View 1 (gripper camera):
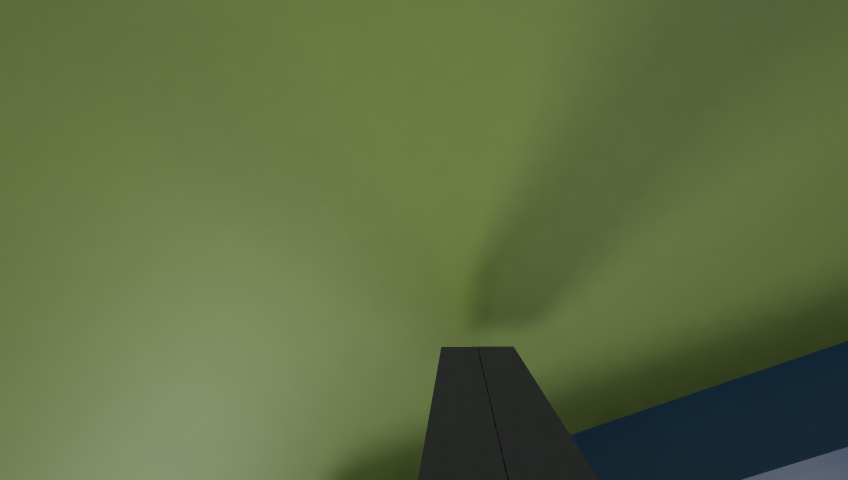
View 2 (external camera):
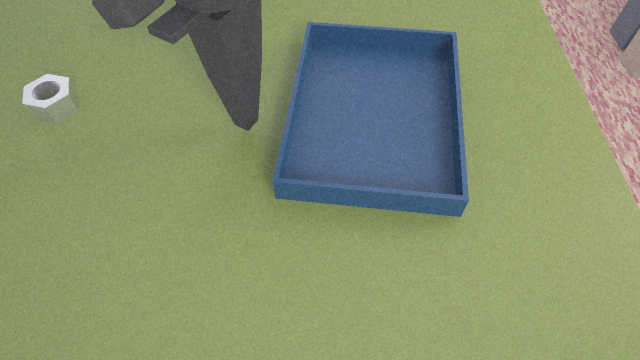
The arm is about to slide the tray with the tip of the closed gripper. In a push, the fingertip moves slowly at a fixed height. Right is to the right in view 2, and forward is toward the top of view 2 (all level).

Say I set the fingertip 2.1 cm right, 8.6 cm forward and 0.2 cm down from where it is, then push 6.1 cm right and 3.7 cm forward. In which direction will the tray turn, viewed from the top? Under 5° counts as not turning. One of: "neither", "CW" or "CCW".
CW
